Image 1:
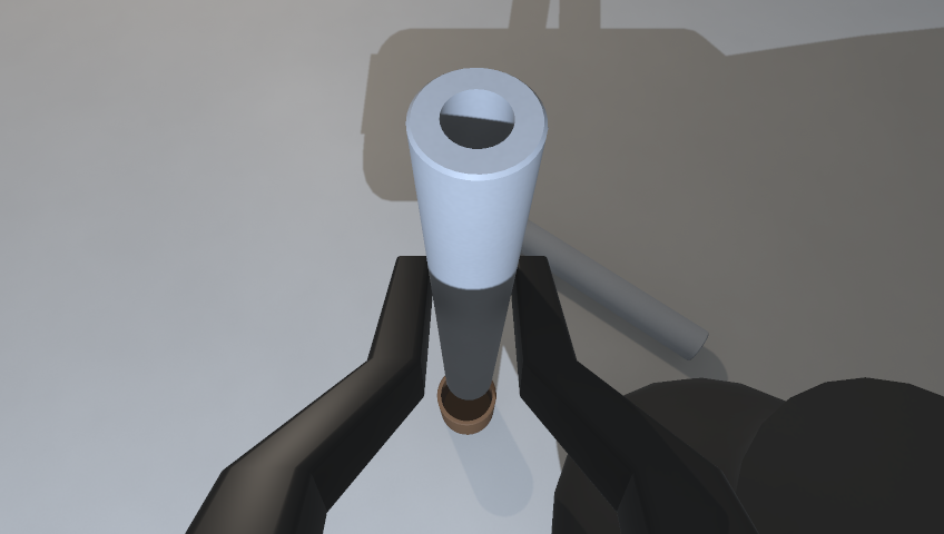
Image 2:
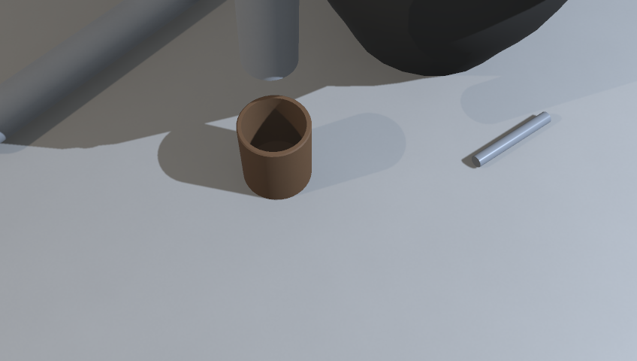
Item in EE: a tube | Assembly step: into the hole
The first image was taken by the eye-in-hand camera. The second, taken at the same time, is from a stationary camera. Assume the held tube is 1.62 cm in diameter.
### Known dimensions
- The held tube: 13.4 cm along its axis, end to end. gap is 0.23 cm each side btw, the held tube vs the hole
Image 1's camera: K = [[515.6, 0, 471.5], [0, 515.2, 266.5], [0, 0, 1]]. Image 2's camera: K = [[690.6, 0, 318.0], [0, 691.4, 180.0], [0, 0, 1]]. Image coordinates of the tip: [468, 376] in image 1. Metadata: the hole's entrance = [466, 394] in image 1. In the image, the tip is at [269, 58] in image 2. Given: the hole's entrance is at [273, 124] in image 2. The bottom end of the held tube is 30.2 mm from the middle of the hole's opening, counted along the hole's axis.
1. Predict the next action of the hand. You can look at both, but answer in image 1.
It's lined up and straight, so guide it straight in.
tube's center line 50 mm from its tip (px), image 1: [470, 334]
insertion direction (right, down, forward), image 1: [0.00, 0.43, 0.90]
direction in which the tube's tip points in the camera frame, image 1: [-0.01, 0.41, 0.91]
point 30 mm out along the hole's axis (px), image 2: [269, 61]
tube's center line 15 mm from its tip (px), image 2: [267, 19]
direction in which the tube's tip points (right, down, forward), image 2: [-0.03, 0.52, 0.85]
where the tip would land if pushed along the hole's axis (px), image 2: [274, 121]
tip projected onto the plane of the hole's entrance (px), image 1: [469, 394]
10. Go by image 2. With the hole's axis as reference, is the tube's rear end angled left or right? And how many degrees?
right, 1°
